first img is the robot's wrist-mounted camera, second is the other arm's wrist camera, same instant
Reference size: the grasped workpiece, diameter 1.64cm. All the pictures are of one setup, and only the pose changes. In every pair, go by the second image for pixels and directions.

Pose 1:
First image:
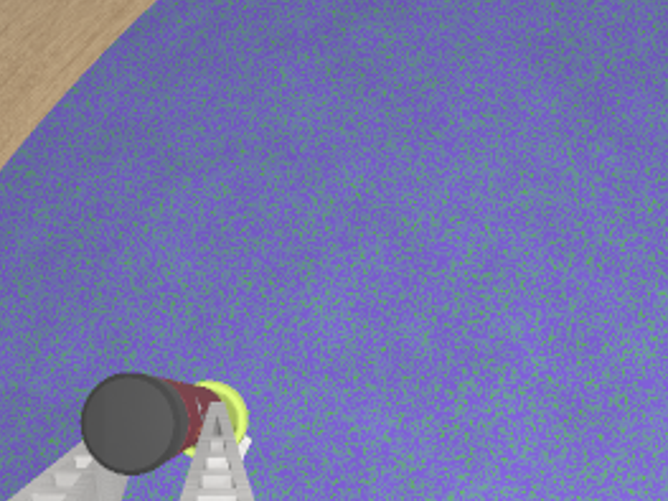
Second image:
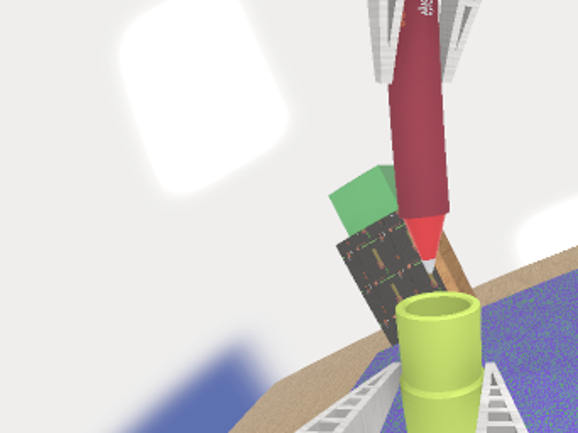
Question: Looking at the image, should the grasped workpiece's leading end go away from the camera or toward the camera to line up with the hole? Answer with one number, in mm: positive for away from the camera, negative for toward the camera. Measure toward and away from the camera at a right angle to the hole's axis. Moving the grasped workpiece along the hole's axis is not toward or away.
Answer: -4
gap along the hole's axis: 10 mm

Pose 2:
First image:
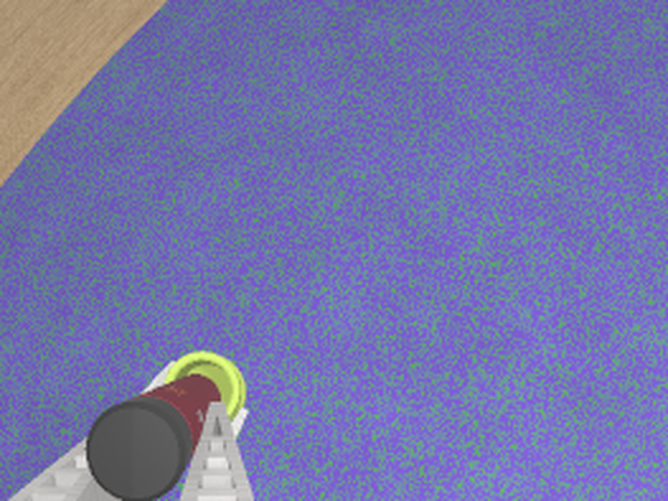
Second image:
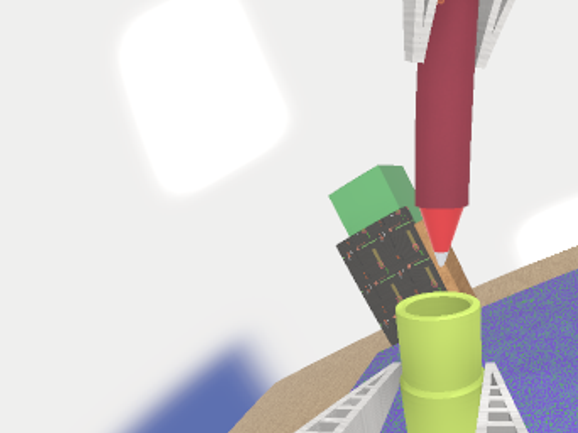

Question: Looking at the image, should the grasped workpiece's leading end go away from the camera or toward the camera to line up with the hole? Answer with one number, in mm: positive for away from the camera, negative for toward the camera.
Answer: 1
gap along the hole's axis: 13 mm

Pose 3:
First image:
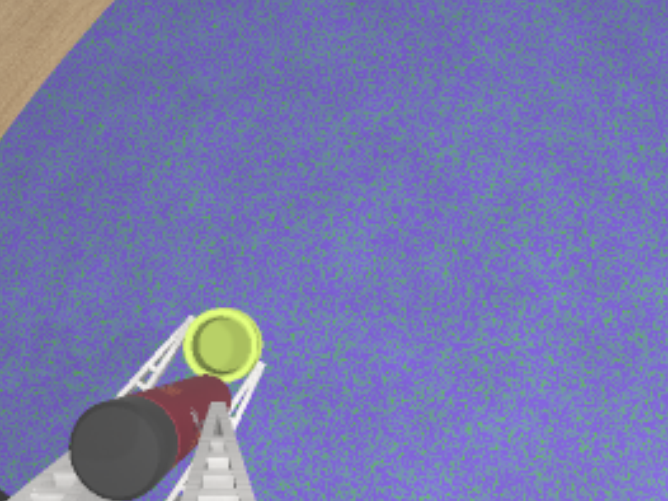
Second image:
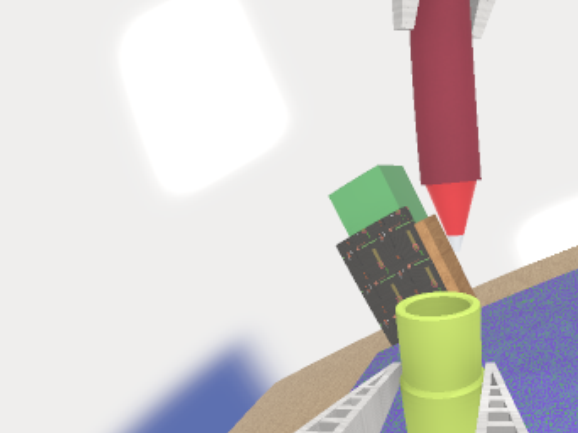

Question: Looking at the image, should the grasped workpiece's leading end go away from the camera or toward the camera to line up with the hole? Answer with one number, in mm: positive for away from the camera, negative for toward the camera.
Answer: 15
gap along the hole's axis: 20 mm

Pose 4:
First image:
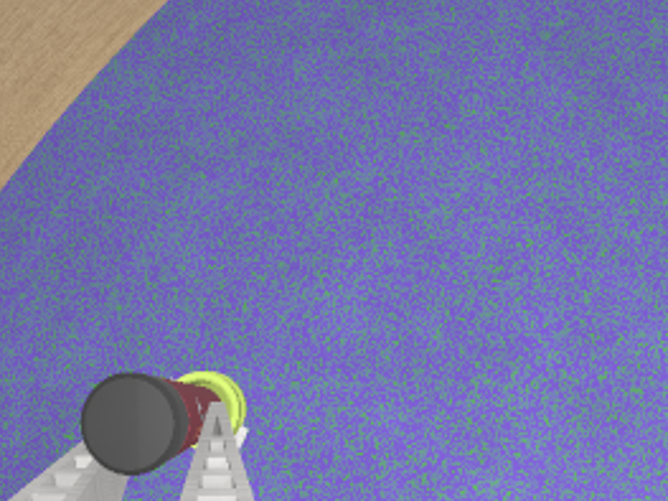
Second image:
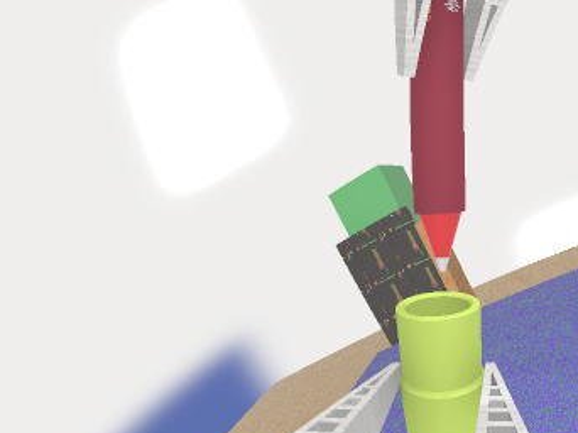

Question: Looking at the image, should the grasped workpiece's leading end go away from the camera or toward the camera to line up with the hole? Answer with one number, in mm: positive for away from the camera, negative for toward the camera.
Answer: -1
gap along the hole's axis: 11 mm

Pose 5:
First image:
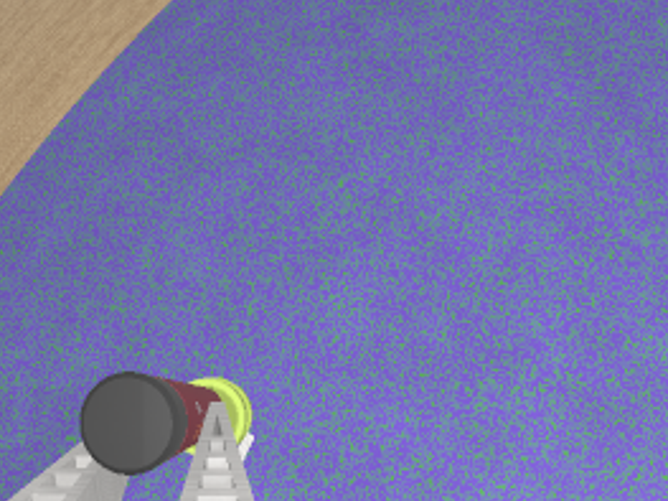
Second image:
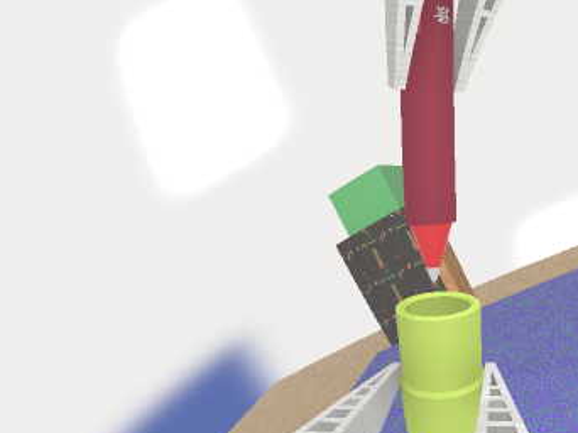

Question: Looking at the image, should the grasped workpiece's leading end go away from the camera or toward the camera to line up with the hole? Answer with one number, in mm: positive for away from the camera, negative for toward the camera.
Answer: -3
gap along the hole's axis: 7 mm
